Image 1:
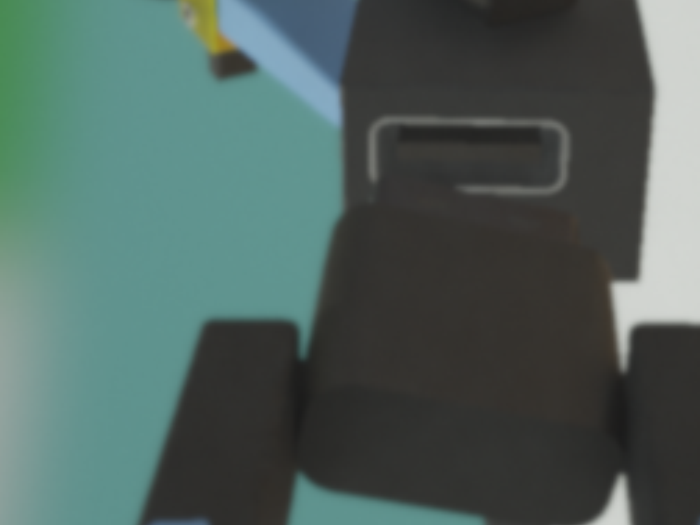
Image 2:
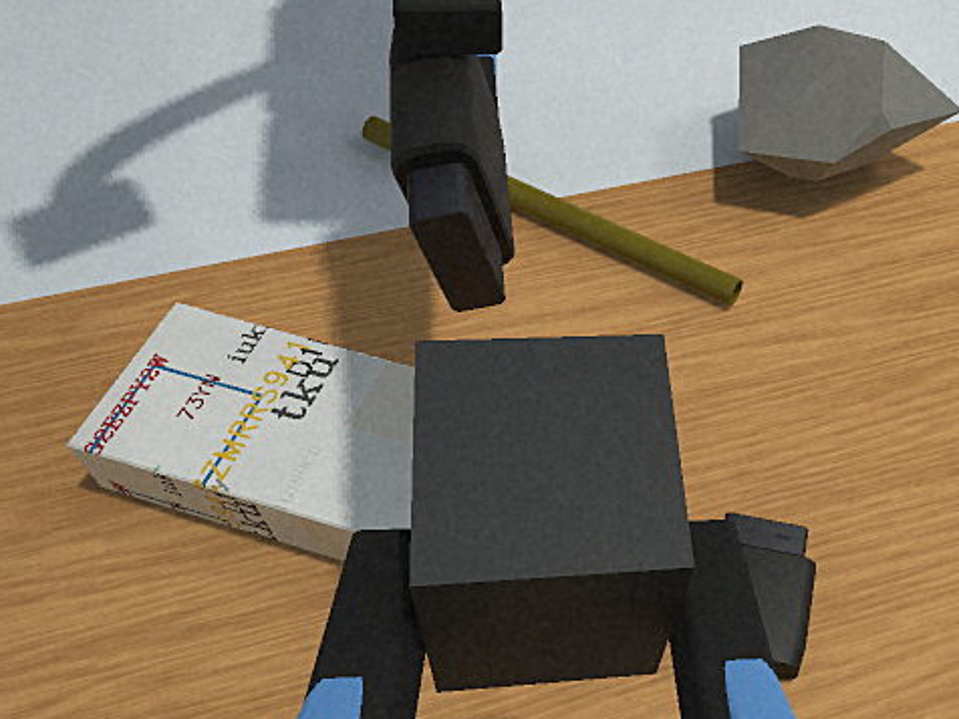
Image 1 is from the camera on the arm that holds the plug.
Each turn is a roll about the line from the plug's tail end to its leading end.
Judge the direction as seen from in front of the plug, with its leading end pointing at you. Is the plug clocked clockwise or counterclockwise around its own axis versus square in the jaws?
Counterclockwise
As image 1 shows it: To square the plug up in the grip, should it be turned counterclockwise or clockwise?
Counterclockwise
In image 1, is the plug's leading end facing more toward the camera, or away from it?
Away
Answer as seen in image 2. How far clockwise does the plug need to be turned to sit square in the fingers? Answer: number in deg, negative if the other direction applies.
13
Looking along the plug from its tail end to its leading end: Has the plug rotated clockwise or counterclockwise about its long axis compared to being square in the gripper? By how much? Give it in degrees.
13 deg clockwise
